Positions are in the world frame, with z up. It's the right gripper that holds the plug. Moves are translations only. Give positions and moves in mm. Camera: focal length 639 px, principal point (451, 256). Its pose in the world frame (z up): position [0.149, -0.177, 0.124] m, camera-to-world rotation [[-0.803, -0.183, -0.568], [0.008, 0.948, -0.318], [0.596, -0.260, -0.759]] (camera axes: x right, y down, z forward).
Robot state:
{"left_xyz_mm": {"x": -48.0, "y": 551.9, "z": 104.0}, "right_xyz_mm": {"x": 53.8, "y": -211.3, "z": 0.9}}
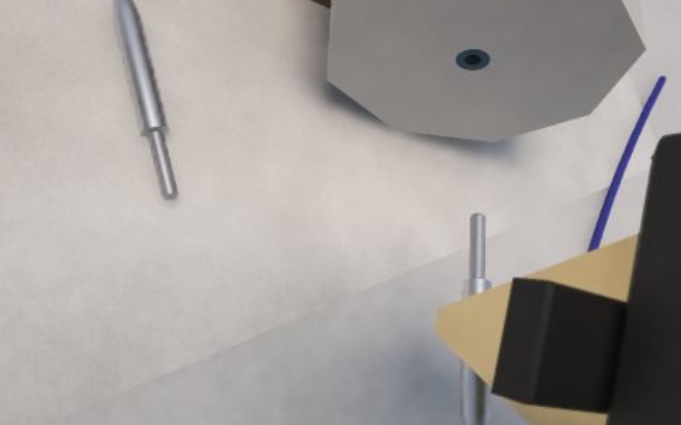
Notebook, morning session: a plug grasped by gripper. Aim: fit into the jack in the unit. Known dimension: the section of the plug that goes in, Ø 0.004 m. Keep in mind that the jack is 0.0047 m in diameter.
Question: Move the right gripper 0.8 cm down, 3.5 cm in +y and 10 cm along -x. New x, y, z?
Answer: {"x": -46.2, "y": -176.3, "z": -7.1}
